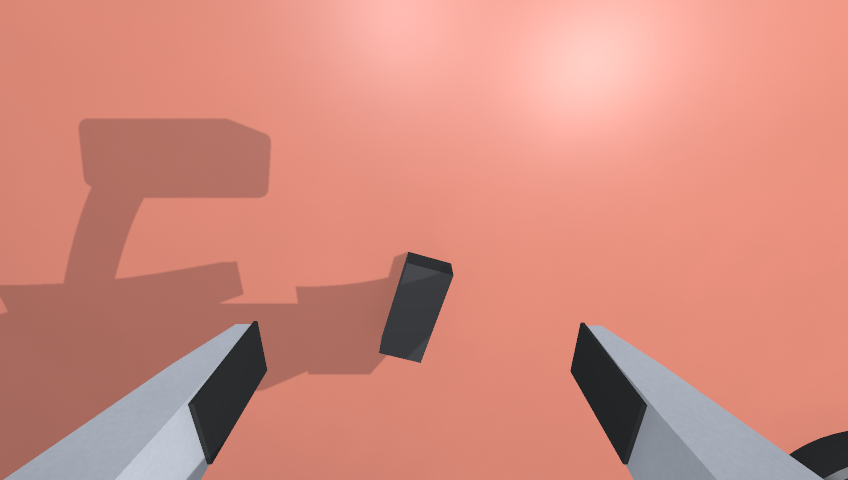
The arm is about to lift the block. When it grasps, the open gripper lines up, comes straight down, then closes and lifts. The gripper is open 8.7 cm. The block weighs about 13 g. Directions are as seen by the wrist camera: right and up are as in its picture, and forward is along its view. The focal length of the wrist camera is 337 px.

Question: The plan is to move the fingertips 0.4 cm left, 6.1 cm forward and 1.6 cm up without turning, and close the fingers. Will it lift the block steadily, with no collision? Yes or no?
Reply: Yes
